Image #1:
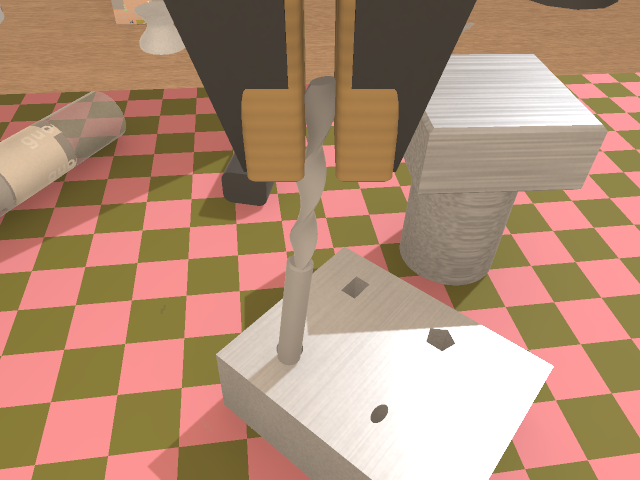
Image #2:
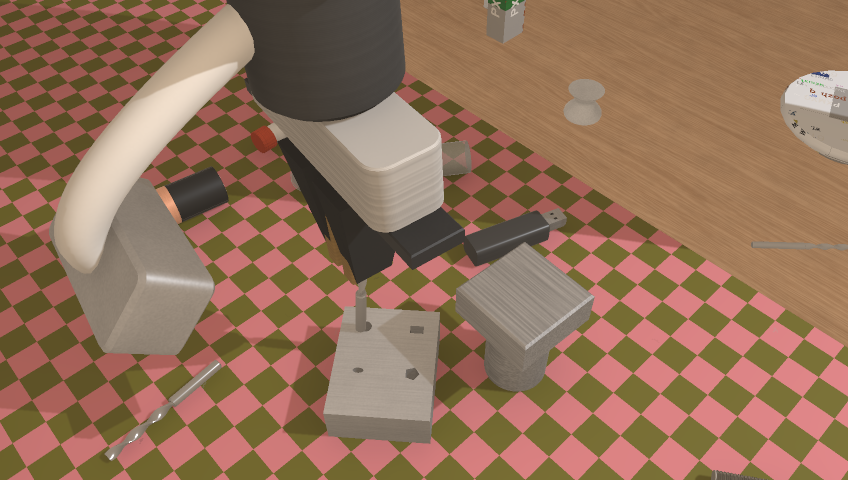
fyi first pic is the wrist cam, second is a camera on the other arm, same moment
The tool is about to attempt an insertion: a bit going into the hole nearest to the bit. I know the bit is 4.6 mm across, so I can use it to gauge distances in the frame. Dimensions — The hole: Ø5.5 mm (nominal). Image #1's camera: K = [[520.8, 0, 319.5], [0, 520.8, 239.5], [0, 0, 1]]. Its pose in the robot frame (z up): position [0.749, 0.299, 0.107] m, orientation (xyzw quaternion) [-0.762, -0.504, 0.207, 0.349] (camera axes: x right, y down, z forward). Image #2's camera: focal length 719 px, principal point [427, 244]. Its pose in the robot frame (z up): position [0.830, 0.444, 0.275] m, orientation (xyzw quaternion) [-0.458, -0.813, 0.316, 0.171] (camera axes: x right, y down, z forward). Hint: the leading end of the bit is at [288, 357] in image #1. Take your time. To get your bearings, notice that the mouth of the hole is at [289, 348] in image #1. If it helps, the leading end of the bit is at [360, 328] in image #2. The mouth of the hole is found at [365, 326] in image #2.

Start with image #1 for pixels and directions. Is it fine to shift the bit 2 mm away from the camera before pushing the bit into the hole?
Not yet. Swing the bit's tail end 5° left and 3° toward the camera, pivoting on its leading end. Then make that move, and guide it straight in.
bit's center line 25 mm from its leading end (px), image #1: [300, 264]
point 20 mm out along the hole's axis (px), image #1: [289, 281]
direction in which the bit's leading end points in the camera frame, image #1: [-0.11, 0.77, 0.63]
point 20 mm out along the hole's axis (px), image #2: [361, 298]
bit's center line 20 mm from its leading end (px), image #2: [360, 301]
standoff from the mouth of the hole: 0 mm
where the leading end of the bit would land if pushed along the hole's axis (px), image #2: [360, 328]
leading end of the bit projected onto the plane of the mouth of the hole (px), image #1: [288, 358]
